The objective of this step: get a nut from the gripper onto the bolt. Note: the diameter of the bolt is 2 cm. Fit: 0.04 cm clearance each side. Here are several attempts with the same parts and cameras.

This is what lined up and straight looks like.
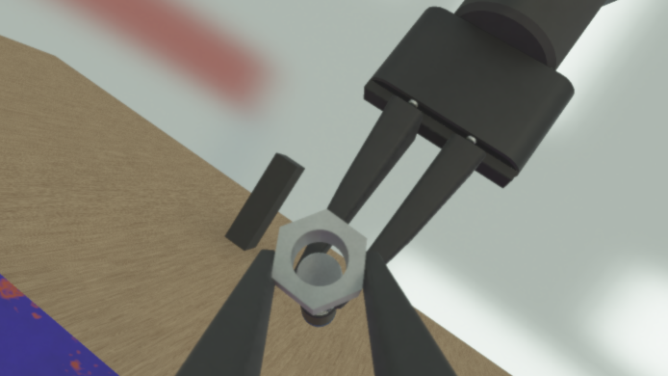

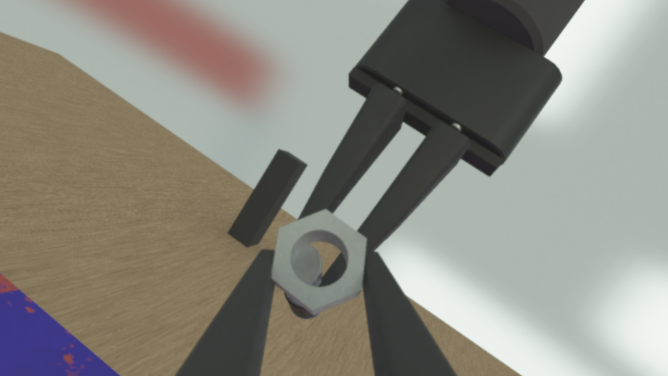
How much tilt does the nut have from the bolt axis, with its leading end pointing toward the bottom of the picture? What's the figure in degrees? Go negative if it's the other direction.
0

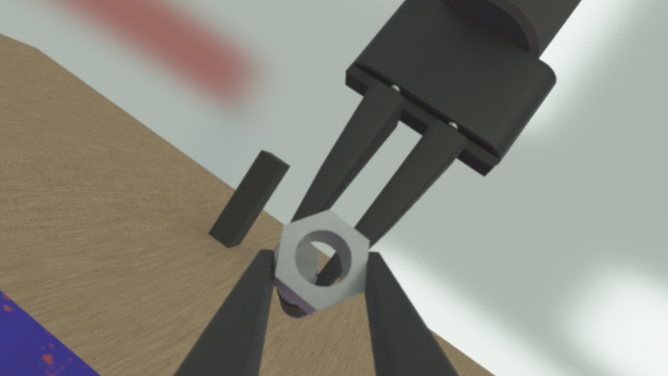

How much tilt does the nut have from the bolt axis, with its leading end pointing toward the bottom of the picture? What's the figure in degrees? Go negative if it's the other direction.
-1

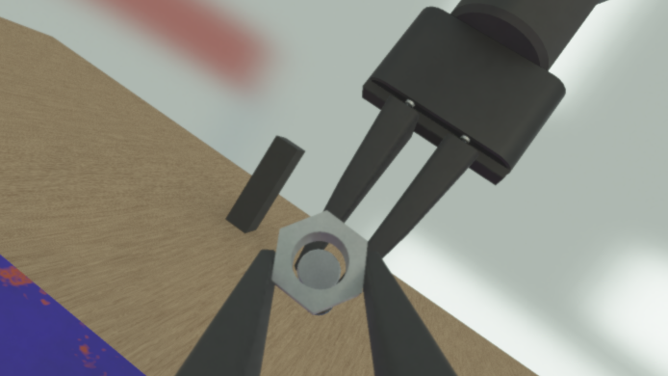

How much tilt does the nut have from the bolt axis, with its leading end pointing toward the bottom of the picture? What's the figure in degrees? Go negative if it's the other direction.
-2

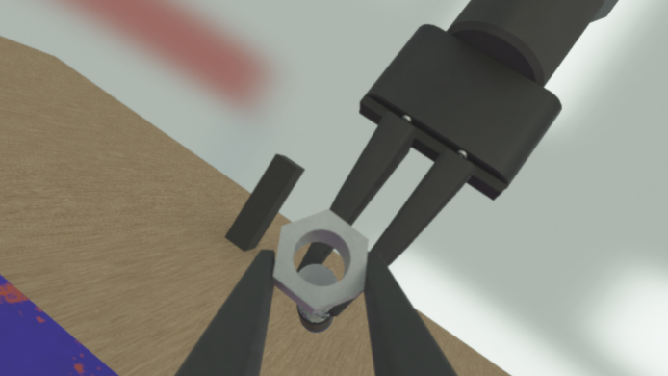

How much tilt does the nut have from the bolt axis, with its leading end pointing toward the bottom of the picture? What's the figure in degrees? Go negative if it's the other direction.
0

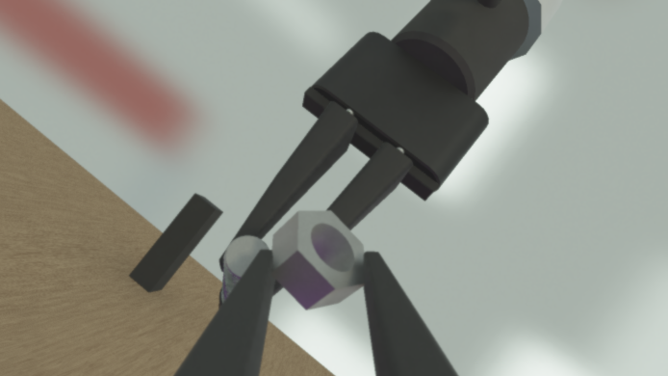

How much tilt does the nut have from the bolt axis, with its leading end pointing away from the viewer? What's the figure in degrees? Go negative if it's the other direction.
-24

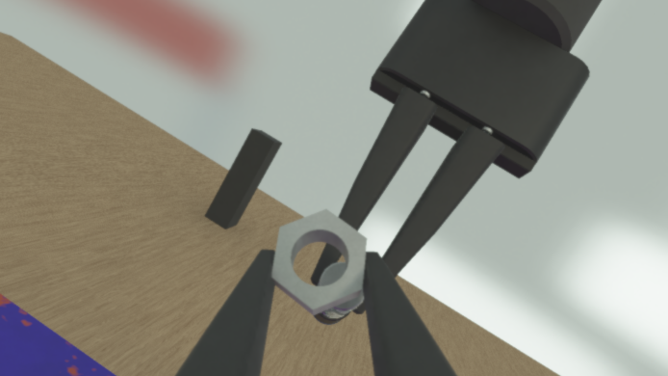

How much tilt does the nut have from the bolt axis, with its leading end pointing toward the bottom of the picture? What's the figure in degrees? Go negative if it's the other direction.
3

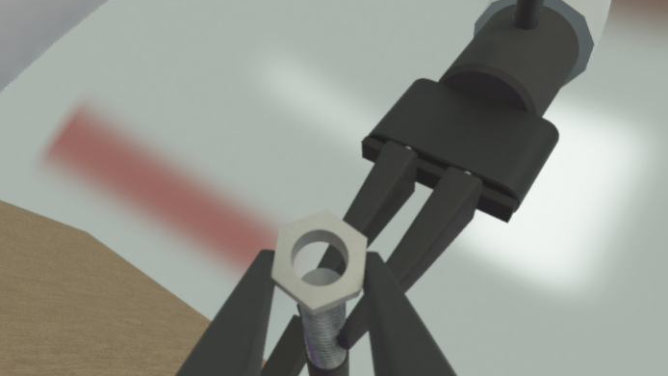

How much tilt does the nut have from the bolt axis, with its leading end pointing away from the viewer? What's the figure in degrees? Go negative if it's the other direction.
21
